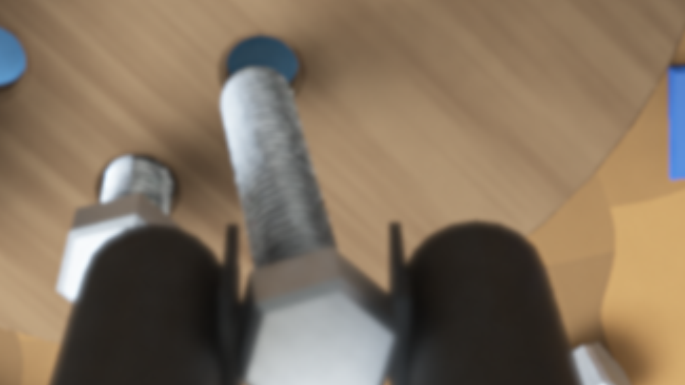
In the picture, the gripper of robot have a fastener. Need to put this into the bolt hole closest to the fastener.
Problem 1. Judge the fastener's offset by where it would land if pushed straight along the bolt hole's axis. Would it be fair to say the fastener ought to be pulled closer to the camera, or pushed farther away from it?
pulled
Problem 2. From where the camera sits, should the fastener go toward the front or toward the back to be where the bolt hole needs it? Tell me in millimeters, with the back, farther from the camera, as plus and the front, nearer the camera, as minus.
-0.8 mm
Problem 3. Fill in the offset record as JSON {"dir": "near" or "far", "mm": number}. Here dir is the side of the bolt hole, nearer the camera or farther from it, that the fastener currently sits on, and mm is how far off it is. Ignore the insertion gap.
{"dir": "far", "mm": 0.8}
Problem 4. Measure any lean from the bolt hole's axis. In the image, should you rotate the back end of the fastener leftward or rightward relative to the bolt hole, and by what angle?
Leftward, 7°
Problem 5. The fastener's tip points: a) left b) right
a
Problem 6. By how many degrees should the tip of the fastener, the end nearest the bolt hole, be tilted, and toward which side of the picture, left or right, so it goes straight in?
7° to the right
